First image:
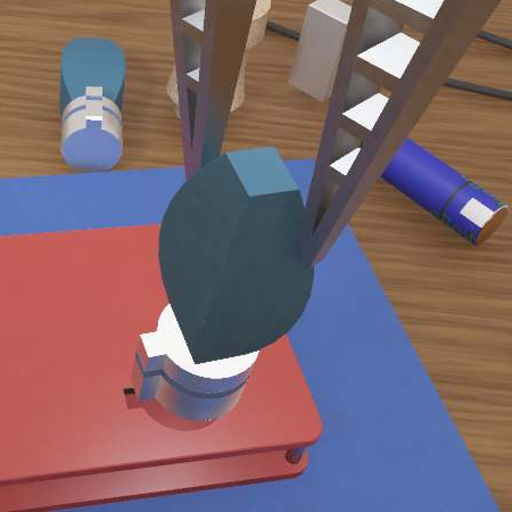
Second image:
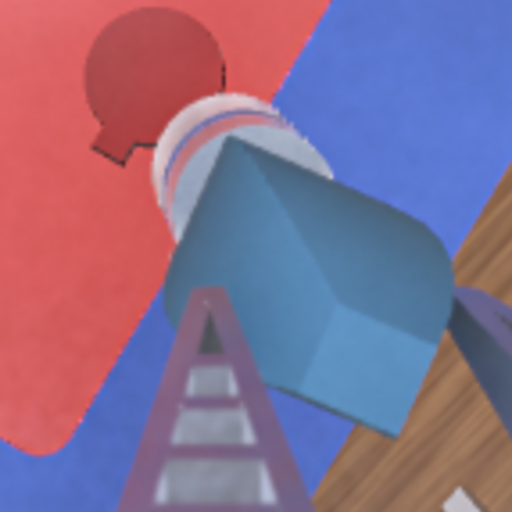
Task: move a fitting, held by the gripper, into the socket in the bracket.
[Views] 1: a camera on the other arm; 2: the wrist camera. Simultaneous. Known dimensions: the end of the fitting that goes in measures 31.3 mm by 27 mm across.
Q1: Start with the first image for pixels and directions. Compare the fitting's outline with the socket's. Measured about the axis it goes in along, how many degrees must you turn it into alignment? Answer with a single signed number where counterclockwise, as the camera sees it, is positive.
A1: -6 degrees
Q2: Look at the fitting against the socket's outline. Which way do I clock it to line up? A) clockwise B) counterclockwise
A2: A
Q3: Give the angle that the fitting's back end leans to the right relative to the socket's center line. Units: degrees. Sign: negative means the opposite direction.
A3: +2
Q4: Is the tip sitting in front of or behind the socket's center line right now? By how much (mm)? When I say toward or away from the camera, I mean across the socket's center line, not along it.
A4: 14.0 mm in front
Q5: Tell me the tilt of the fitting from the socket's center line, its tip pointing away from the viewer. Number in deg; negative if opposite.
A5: +2
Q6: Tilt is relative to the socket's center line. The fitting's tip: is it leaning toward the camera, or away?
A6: away
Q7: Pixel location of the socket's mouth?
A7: (181, 392)
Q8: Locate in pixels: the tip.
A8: (194, 380)
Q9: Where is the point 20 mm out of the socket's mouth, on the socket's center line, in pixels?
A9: (190, 354)
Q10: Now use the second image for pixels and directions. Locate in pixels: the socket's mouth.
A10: (154, 77)
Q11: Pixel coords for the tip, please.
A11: (227, 169)
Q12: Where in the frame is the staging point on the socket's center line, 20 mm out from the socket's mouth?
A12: (165, 102)
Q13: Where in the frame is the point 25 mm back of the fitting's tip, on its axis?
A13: (259, 215)
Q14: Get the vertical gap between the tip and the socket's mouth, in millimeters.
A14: 27.1
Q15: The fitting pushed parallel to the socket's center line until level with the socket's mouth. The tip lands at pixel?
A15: (206, 129)
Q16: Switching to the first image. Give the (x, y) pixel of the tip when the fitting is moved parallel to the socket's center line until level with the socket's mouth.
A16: (181, 432)
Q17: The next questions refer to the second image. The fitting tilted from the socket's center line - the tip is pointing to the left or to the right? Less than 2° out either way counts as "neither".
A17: left
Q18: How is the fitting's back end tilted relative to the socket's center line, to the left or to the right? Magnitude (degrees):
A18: 3° right
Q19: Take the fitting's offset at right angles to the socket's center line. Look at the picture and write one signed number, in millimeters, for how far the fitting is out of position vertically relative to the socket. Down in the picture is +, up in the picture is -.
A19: +10.1 mm
